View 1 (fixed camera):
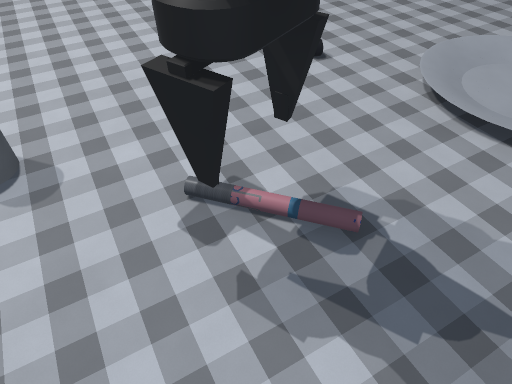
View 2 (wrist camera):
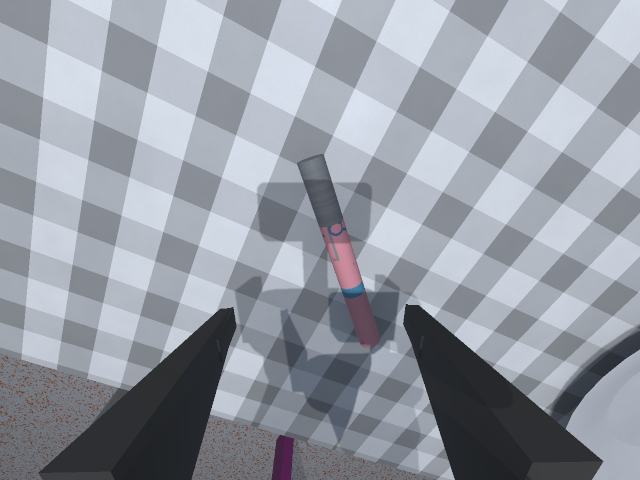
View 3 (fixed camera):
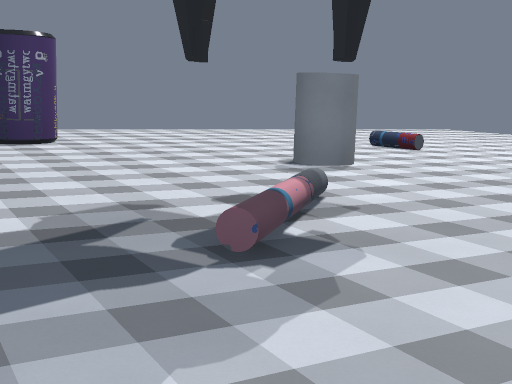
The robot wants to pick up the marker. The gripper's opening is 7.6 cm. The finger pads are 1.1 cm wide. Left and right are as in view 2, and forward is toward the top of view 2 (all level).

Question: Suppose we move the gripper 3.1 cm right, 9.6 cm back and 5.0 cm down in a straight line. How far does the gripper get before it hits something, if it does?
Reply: All the way
